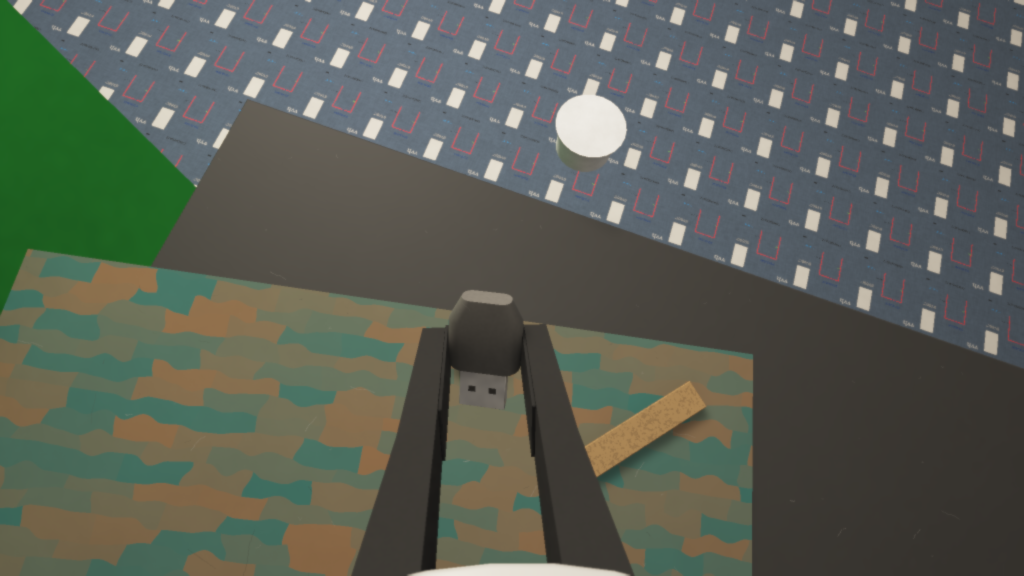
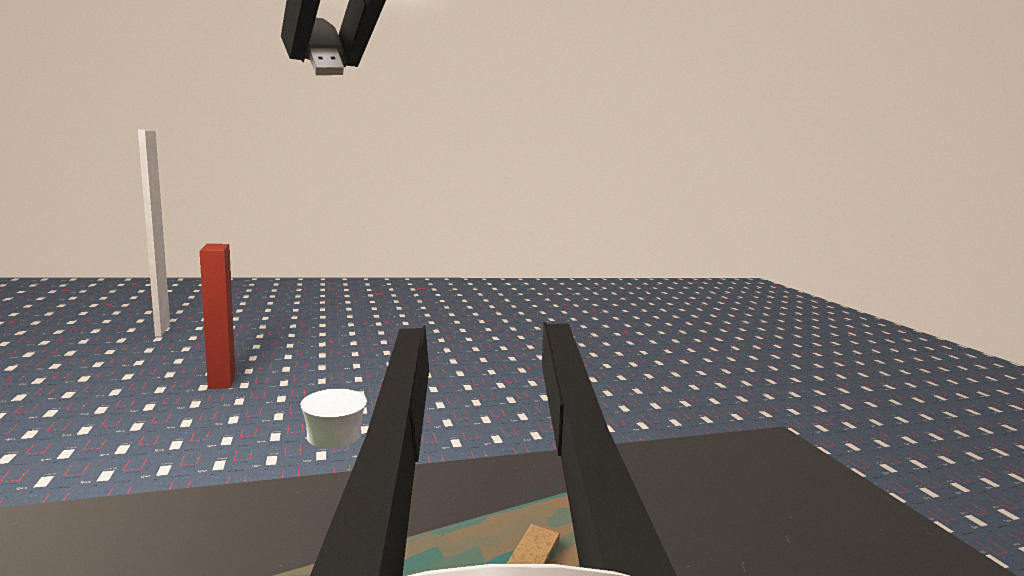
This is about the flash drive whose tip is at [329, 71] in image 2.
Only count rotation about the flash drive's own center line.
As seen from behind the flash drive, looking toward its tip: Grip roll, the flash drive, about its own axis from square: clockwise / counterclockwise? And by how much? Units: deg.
clockwise, 11 deg
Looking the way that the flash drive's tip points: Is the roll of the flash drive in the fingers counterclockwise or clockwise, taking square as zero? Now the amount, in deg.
clockwise, 11 deg
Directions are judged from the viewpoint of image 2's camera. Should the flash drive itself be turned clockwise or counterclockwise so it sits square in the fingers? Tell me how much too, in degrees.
clockwise, 11 deg
